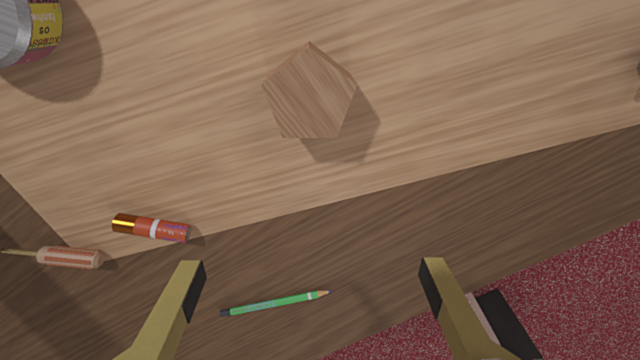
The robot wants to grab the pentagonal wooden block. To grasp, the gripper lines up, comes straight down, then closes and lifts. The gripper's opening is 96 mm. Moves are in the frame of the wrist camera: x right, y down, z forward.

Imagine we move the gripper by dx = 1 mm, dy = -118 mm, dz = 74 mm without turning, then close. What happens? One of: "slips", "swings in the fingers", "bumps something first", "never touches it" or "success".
slips

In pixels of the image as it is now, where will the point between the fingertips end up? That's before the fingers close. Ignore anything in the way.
(317, 67)
